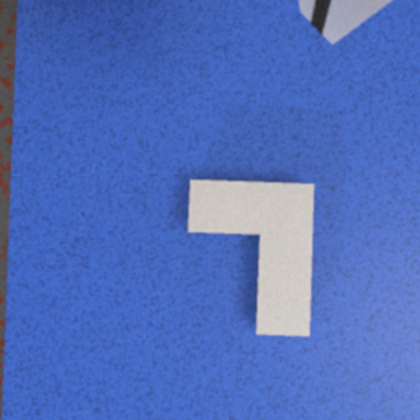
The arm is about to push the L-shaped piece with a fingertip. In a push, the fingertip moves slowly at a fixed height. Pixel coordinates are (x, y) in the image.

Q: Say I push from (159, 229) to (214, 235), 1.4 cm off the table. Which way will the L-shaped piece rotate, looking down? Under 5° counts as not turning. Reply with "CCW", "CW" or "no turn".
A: no turn
